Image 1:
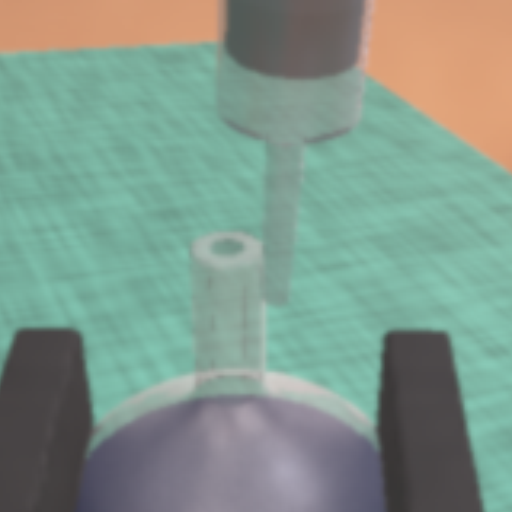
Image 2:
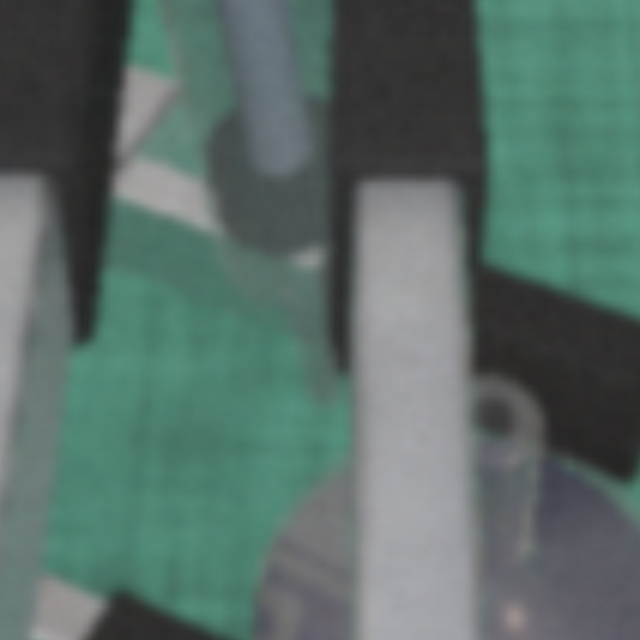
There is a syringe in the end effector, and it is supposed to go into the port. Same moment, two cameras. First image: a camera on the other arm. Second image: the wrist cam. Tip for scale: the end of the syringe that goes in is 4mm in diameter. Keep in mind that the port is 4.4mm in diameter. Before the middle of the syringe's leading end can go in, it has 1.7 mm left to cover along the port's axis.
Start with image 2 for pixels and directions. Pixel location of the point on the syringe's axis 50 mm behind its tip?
(255, 21)
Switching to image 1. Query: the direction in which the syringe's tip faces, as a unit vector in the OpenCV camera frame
[-0.07, 0.78, 0.62]
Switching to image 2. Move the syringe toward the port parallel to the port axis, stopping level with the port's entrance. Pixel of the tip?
(325, 404)
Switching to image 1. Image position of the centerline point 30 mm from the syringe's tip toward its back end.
(292, 39)
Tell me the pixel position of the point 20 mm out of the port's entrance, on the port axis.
(222, 90)
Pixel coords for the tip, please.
(274, 297)
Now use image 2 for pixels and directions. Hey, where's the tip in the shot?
(325, 393)
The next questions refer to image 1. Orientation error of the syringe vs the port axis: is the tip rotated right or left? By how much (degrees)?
left, 3 degrees
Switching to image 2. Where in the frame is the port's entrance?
(493, 418)
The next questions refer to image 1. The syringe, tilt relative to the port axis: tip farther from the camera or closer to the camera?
farther
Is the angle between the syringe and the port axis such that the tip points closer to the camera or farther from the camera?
farther
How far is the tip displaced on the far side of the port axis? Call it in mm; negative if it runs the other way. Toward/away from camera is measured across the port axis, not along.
-15
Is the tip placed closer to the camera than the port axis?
yes
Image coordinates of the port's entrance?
(226, 247)
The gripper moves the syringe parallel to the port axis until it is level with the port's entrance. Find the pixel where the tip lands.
(274, 310)
